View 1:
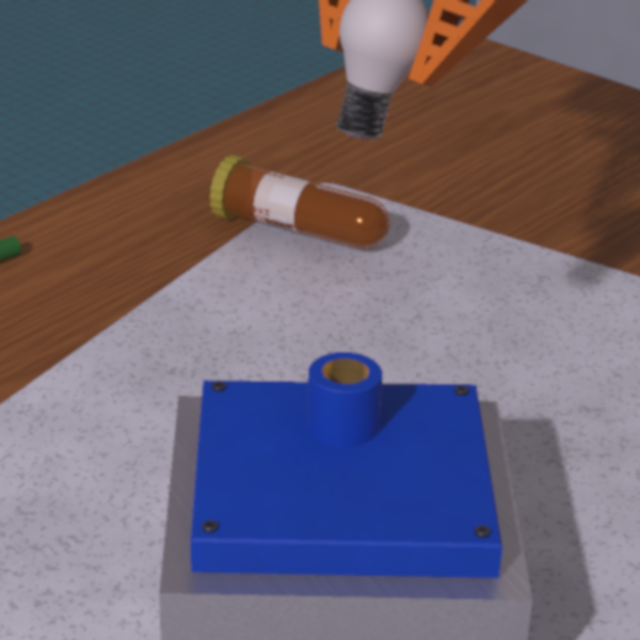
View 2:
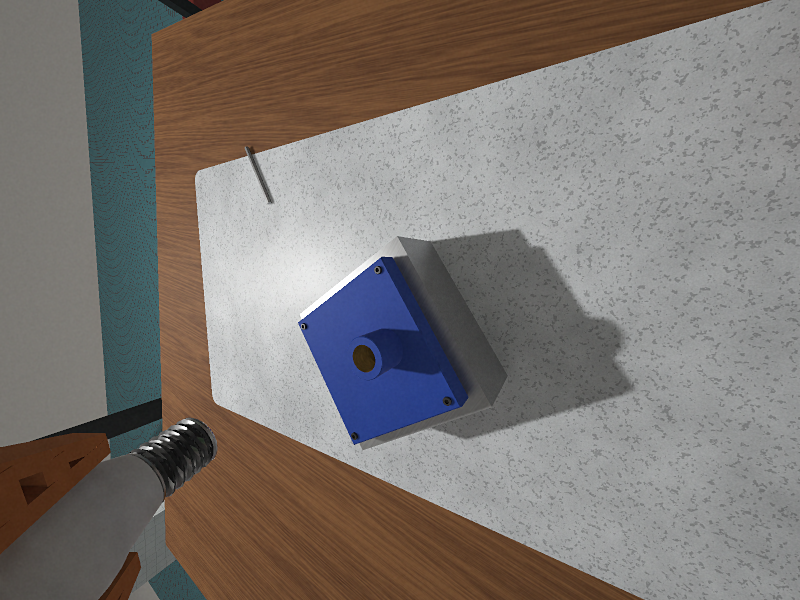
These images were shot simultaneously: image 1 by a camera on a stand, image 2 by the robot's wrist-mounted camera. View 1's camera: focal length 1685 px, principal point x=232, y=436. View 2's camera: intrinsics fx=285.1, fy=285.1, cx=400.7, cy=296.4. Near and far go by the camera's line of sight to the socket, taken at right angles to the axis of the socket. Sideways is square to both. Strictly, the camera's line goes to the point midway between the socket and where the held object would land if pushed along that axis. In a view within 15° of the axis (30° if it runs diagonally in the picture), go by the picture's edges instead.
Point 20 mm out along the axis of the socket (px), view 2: x=336, y=371
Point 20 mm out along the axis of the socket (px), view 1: x=348, y=316
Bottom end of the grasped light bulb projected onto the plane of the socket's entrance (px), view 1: x=347, y=362
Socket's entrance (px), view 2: x=363, y=358
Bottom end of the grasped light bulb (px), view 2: x=198, y=439
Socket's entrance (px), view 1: x=345, y=371
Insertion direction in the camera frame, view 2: [0.50, -0.10, 0.86]
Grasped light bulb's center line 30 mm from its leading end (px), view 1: x=385, y=29
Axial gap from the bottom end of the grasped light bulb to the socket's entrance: 0.0790 m
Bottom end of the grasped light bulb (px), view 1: x=358, y=131
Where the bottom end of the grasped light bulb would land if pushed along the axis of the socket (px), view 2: x=371, y=356
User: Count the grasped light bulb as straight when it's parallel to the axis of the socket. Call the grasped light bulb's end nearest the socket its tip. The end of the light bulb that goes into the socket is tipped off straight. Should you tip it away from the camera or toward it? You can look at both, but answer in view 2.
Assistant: toward
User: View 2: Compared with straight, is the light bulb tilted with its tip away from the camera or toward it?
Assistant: It's tilted with its tip away from the camera.
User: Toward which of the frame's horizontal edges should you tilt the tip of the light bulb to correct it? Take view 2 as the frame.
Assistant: Toward the bottom edge
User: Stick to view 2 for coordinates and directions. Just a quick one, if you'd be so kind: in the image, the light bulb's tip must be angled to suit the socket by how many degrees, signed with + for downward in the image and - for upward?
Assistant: +12°
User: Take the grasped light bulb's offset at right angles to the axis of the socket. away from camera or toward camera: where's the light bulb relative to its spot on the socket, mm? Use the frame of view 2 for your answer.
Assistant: toward camera, 5.3 mm
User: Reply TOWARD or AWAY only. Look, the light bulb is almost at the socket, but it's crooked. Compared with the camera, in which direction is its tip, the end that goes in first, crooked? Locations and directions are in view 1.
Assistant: TOWARD
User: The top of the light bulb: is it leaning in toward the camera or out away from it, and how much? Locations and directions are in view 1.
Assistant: Out away from the camera, 9 degrees
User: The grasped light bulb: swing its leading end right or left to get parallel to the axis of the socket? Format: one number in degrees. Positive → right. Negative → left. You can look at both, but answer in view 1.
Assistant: +12
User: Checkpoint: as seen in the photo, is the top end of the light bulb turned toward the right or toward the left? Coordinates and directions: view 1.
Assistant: right
